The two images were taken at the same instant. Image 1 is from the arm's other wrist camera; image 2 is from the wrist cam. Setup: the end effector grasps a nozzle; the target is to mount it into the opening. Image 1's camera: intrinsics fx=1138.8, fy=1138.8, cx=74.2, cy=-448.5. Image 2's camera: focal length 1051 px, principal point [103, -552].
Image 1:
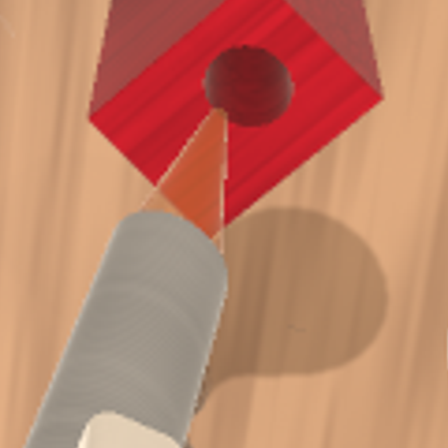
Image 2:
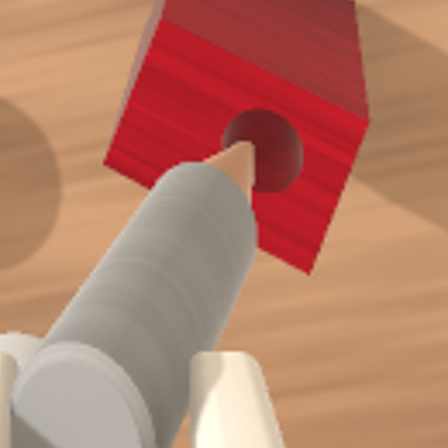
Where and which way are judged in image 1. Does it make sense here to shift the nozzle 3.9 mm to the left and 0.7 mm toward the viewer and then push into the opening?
No. That move goes the wrong way. Tilt the nozzle's rear end 13° to the right and 5° toward the viewer, pivoting on its tip. Move the nozzle 3.9 mm to the right and 0.7 mm toward the viewer. Then guide it straight in.
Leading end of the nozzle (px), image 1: [219, 115]
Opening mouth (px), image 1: [248, 86]
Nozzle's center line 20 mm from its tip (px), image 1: [180, 227]
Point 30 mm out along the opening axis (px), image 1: [251, 243]
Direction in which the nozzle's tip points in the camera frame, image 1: [0.35, -0.22, 0.91]
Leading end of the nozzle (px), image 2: [246, 149]
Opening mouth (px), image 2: [262, 151]
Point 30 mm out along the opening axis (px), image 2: [255, 292]
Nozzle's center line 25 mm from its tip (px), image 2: [202, 225]
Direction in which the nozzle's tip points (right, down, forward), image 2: [0.34, 0.23, 0.91]
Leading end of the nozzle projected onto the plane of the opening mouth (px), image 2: [247, 126]
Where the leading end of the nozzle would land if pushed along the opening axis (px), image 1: [219, 89]
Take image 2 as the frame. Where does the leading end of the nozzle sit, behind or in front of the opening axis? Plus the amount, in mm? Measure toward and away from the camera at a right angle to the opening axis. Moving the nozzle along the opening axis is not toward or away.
In front, 3.1 mm
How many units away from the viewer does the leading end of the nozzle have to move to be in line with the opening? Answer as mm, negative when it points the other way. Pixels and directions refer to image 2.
3.1
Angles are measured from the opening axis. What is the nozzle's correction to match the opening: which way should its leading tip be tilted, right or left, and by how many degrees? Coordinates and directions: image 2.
Left, 10 degrees
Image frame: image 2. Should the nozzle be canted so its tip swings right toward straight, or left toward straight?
Left
